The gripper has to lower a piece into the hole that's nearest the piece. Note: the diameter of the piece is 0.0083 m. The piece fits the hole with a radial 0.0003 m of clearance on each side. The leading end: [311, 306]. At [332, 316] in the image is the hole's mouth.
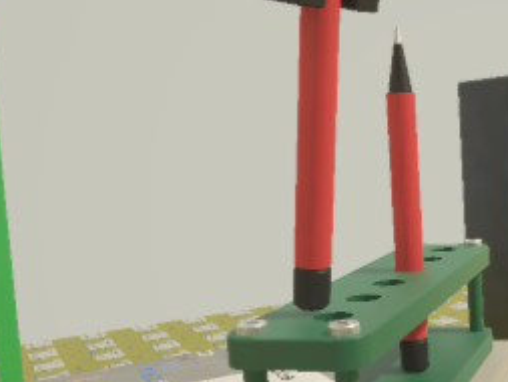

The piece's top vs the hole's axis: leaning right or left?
Right

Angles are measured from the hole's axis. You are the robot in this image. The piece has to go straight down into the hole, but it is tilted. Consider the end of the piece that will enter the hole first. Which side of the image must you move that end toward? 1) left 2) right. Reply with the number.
2

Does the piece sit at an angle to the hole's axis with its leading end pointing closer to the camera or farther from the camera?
Farther

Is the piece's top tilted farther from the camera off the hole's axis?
No
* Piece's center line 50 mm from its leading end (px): [318, 81]
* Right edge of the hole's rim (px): [353, 314]
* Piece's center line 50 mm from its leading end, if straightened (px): [296, 81]
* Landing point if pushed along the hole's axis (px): [312, 313]
